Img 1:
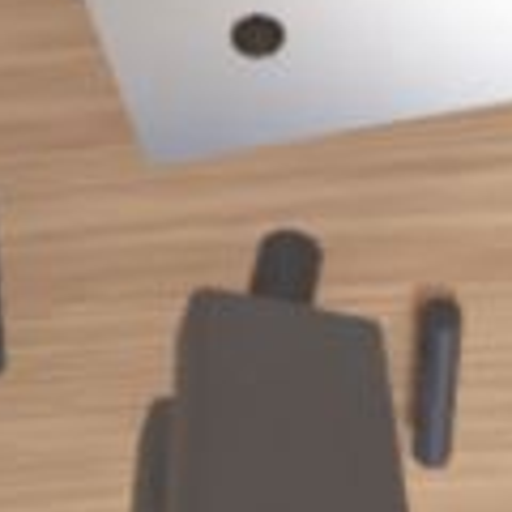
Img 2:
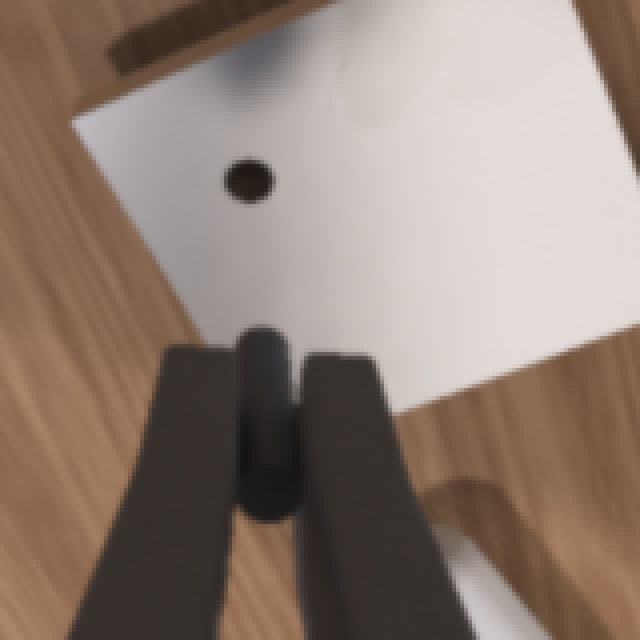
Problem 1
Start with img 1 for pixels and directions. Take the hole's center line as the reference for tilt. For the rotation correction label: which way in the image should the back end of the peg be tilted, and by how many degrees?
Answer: Right, 11.2°

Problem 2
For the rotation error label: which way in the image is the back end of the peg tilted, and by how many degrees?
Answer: Left, 11.2°

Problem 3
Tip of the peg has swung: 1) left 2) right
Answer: 2

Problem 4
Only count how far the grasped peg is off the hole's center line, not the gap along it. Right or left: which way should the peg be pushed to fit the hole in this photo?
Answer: It should be pushed to the left.
